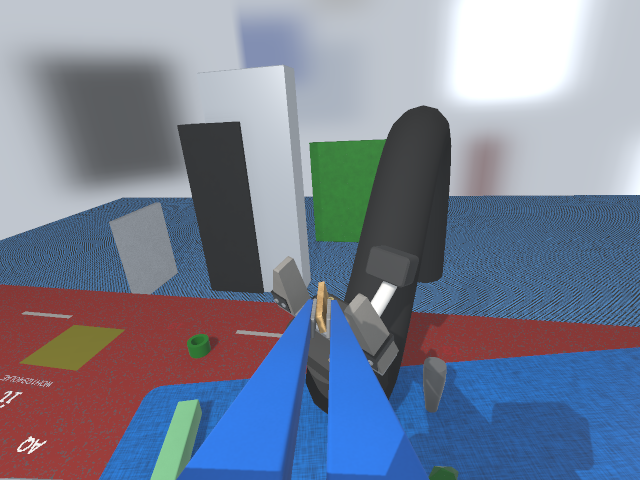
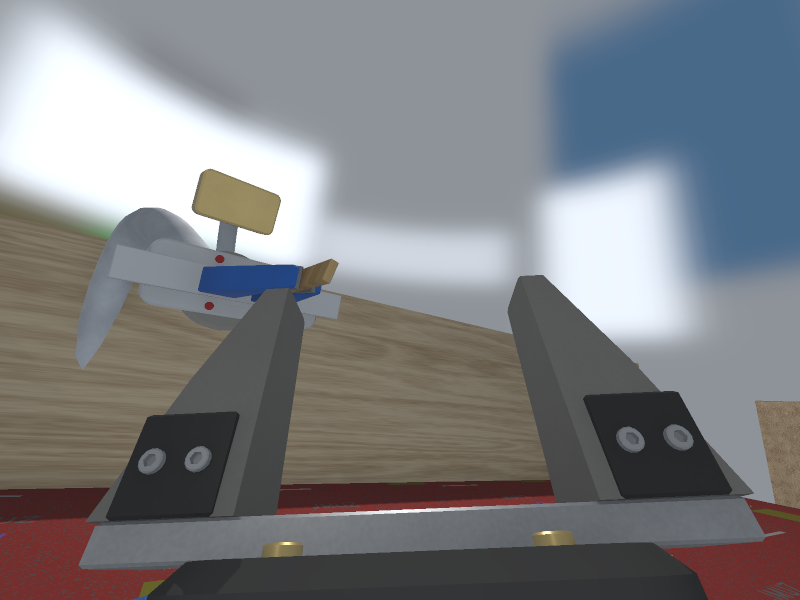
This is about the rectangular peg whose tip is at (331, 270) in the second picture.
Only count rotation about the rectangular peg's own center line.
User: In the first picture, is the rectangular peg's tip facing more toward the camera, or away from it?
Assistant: away
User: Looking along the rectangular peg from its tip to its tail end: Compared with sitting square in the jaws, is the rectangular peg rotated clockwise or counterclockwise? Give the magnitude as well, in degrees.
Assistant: 15° clockwise
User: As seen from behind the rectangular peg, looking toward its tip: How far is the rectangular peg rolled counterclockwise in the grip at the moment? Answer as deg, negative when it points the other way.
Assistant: +15
